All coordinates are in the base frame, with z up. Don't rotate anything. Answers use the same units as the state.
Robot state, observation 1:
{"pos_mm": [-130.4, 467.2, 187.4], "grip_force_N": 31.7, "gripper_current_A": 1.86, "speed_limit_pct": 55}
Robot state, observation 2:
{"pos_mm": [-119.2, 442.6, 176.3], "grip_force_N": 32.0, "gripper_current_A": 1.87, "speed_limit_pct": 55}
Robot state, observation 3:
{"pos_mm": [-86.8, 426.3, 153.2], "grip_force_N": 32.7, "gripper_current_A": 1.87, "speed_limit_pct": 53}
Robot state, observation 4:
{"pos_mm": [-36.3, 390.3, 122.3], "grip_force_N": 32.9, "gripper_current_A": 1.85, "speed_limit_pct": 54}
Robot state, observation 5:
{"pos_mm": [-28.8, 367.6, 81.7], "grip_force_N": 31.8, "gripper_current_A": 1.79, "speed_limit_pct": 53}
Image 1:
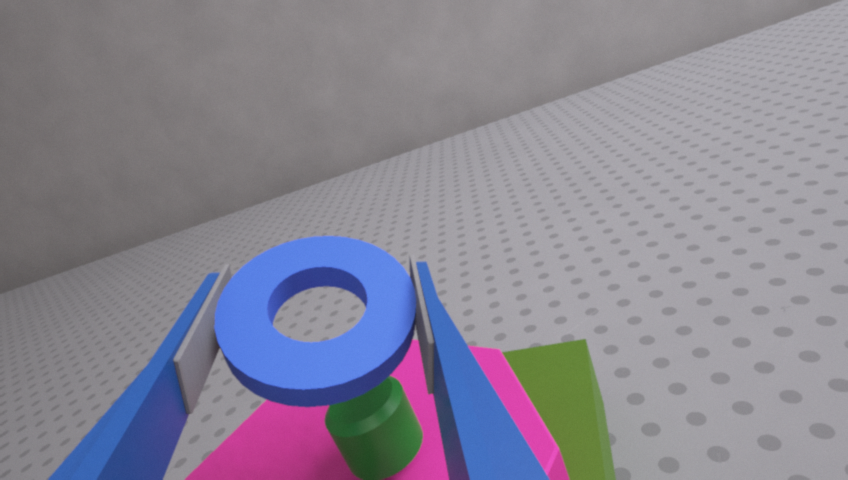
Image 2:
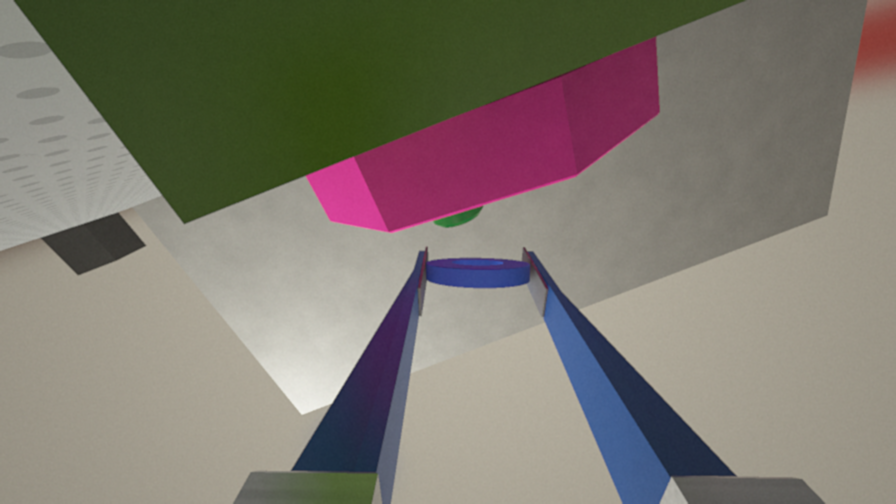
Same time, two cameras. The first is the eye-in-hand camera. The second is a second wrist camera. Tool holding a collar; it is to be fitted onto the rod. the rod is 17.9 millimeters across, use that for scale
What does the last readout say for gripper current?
1.79 A

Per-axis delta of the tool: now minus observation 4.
[7.5, -22.7, -40.6]
